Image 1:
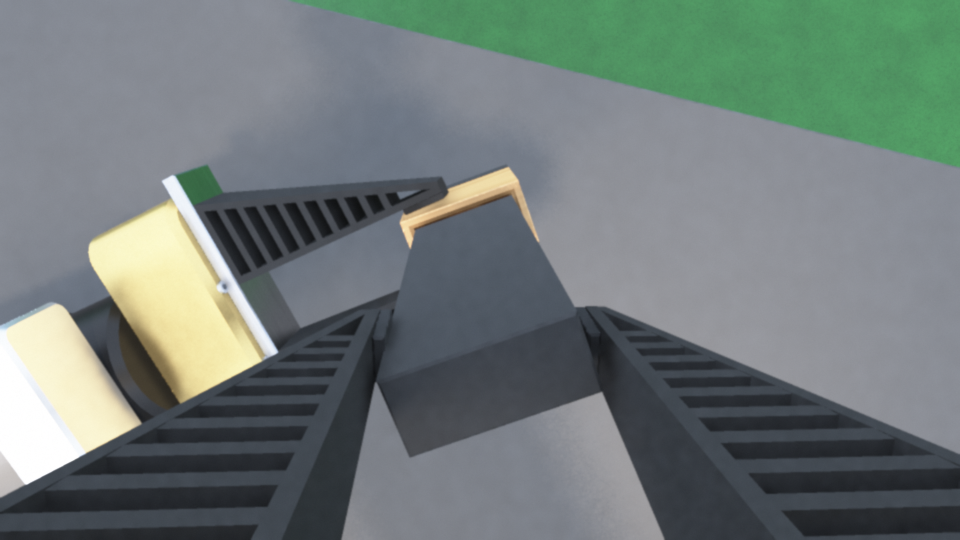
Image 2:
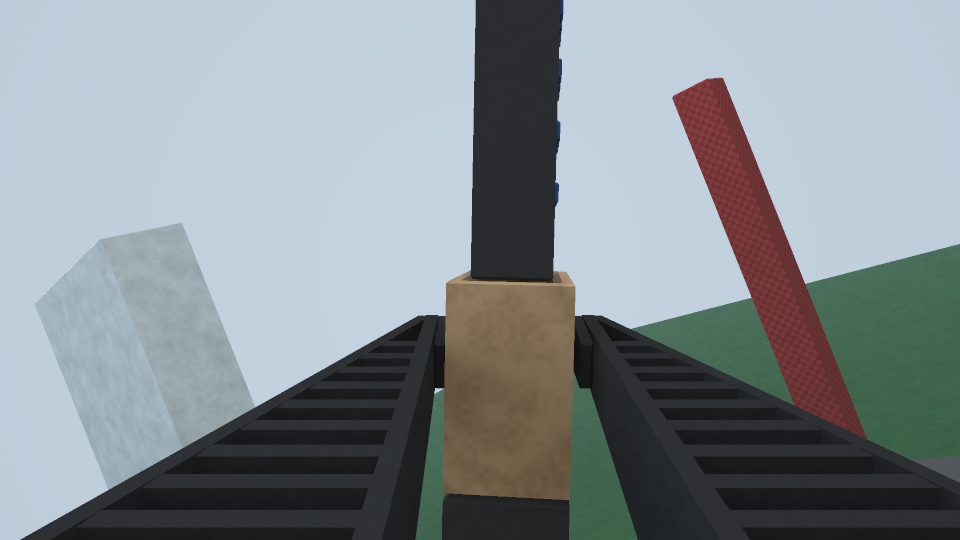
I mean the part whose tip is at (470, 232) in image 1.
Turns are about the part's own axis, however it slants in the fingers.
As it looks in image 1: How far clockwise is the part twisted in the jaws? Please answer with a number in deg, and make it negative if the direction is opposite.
-20
